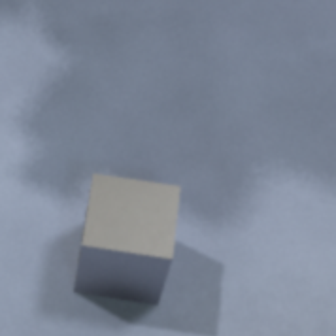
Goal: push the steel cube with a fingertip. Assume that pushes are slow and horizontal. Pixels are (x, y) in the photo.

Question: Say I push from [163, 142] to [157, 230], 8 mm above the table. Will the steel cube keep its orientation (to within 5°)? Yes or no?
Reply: No

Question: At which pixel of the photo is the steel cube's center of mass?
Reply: [126, 240]

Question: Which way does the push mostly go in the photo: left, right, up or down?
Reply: down
